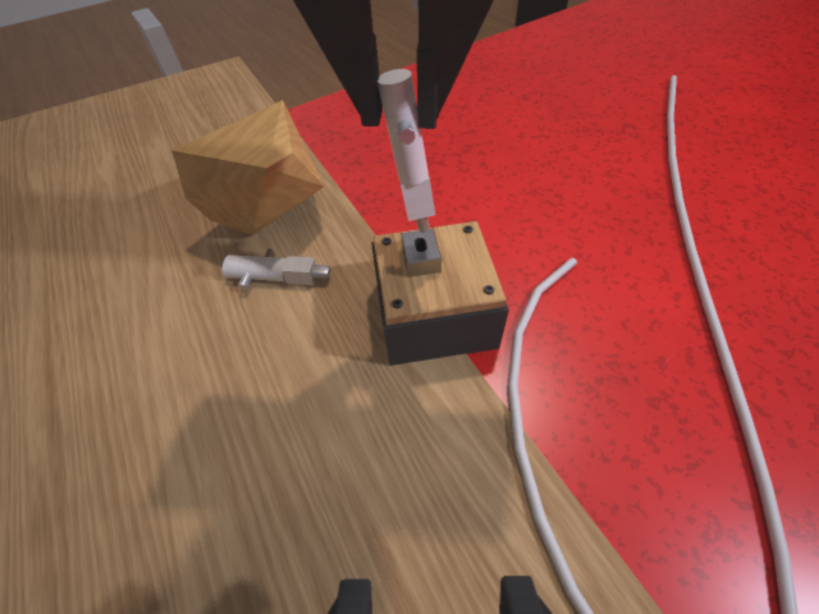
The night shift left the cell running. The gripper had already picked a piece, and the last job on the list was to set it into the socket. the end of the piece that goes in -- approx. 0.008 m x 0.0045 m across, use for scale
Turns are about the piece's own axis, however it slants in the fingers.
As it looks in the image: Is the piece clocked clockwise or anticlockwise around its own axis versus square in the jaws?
anticlockwise
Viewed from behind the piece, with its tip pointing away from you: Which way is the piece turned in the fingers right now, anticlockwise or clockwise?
anticlockwise
